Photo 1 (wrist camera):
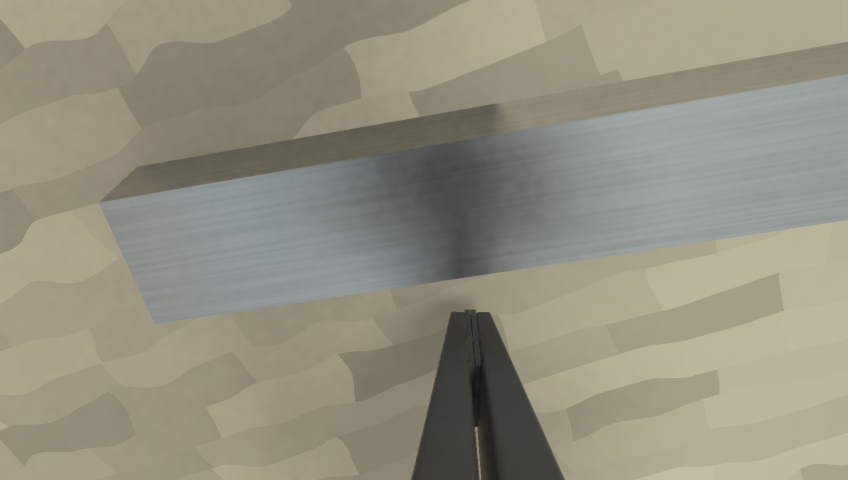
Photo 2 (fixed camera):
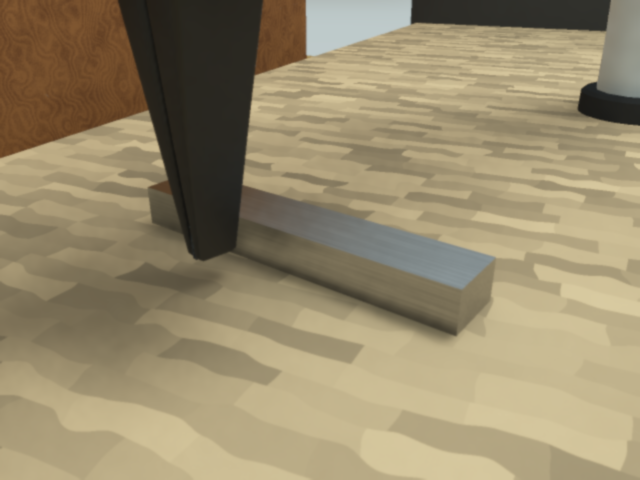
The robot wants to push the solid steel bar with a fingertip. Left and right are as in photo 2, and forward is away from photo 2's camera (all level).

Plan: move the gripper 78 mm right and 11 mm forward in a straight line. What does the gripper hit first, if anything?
The solid steel bar
